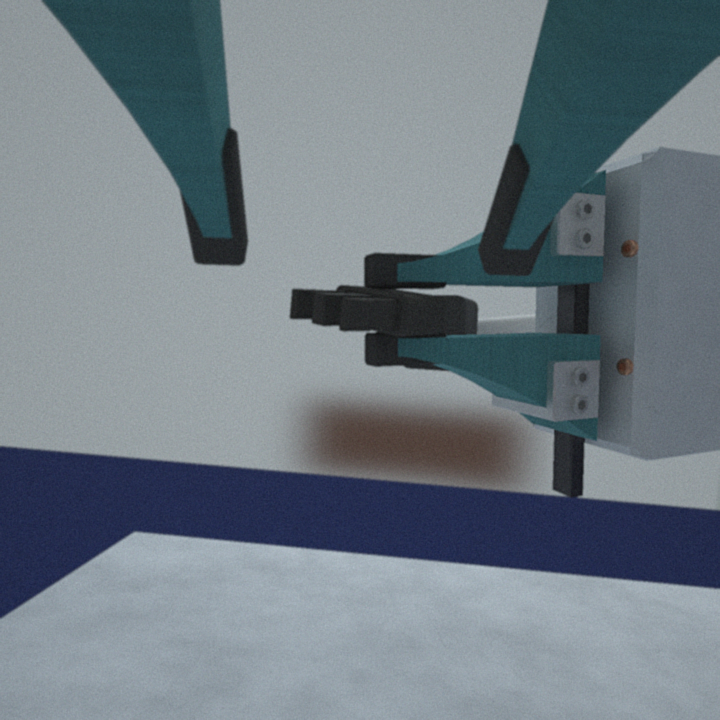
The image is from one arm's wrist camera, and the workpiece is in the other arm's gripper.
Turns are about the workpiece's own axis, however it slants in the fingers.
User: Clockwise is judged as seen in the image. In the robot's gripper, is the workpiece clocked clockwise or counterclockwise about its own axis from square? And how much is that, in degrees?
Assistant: clockwise, 9°
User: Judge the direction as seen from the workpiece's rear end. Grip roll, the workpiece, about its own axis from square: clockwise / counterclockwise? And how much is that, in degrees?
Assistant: counterclockwise, 9°
